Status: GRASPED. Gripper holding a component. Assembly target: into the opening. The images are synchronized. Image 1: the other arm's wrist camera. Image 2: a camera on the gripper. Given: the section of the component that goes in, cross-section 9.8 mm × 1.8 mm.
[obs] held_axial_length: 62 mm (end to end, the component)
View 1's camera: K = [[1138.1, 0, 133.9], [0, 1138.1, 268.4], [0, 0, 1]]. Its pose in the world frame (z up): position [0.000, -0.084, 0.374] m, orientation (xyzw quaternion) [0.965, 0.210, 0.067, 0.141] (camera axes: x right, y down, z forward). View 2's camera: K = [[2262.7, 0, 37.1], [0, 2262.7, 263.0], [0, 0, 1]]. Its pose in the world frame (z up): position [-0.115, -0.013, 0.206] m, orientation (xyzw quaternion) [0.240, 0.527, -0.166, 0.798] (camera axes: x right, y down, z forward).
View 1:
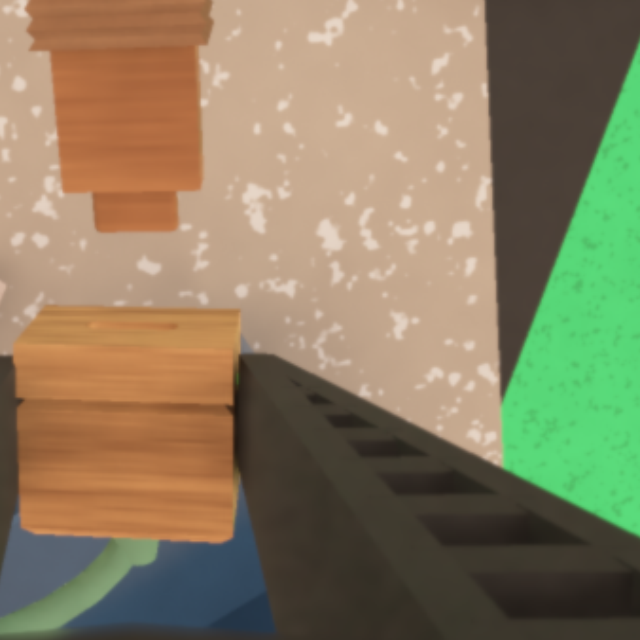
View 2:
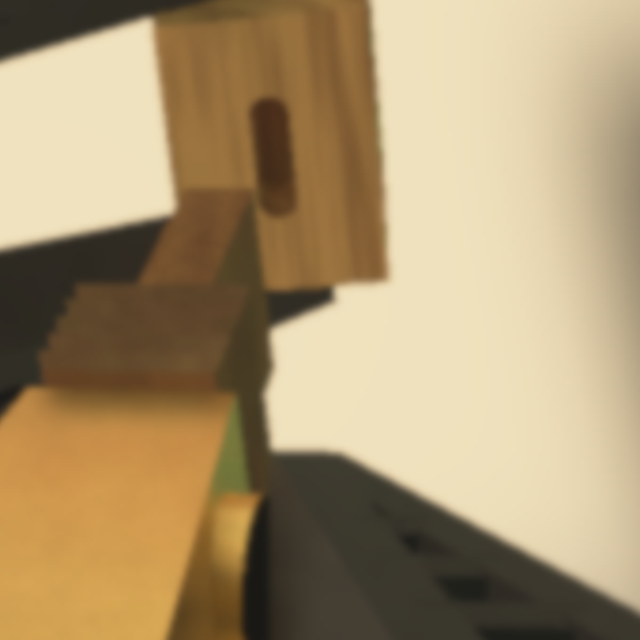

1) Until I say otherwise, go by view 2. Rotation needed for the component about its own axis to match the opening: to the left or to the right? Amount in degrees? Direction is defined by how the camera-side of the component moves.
right, 1°

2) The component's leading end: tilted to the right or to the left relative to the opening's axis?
right

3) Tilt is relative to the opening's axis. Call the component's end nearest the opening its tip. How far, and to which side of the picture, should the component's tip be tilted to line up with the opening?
10° to the left

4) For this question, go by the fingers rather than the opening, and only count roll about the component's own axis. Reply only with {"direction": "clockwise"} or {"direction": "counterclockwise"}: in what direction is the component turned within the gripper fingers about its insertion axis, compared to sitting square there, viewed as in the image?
{"direction": "counterclockwise"}

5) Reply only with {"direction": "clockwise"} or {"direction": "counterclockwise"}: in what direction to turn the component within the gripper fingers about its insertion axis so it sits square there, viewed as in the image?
{"direction": "clockwise"}

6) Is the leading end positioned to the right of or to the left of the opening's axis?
left

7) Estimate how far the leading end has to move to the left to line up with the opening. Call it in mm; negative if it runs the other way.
-1.9

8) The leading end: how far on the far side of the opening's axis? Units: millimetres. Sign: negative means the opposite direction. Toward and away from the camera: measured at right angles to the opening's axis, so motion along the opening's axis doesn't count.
1.3

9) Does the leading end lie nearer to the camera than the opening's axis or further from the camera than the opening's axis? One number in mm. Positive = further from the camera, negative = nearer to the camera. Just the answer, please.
1.3
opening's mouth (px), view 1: (132, 325)
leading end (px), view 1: (136, 229)
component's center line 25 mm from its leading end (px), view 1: (122, 10)
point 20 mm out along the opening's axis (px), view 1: (129, 158)
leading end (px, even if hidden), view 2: (245, 244)
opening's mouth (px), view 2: (273, 158)
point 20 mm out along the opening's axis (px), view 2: (268, 284)
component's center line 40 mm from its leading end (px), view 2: (113, 554)
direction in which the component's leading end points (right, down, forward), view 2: [0.28, -0.49, 0.82]
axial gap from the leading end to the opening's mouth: 12.1 mm
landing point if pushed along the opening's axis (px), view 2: (249, 171)
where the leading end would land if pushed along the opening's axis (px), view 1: (138, 330)
